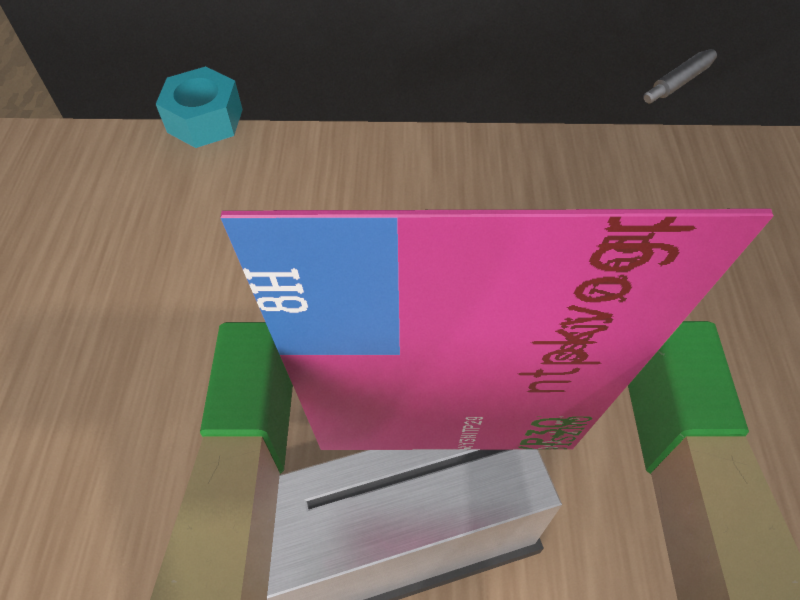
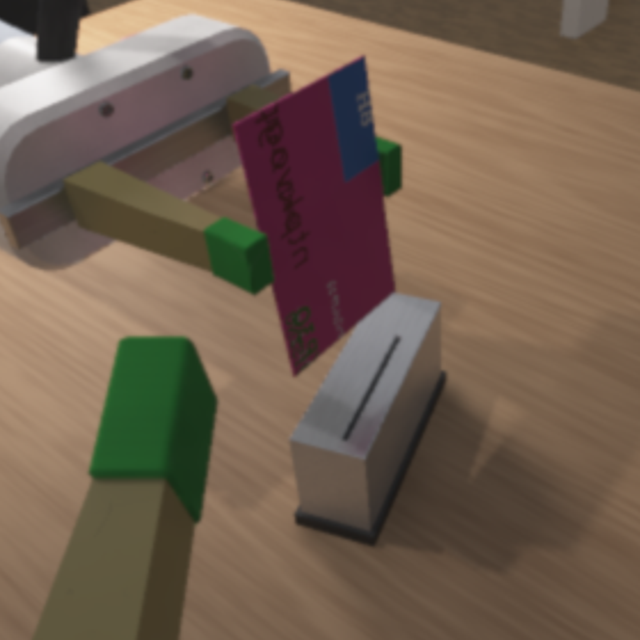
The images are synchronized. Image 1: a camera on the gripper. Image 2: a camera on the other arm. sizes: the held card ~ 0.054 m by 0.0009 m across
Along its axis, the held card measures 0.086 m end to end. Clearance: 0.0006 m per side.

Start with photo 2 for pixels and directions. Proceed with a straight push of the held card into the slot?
Not yet. Tilt the held card's top 4° right and 4° closer to the camera, pivoting on its tip. Roll it 17° counterclockwise, as seen from its top. Move the held card 7.5 mm right and 2.4 mm farther from the camera. Then slide it straight in.
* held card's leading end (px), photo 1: (446, 447)
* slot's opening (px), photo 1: (413, 473)
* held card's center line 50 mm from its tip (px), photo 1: (465, 356)
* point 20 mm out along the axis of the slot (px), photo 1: (414, 444)
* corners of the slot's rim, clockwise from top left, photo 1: (307, 500), (511, 439), (515, 447), (308, 508)
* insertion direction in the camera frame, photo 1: [0.01, 0.55, 0.83]
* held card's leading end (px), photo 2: (347, 331)
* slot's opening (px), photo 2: (373, 384)
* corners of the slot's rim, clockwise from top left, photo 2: (395, 336), (400, 337), (347, 439), (341, 438)
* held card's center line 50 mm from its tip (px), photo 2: (324, 201)
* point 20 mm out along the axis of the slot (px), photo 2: (370, 343)
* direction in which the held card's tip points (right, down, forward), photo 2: [0.10, 0.80, 0.59]
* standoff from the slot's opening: 28.3 mm
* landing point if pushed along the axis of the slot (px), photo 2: (352, 390)
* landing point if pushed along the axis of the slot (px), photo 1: (440, 488)
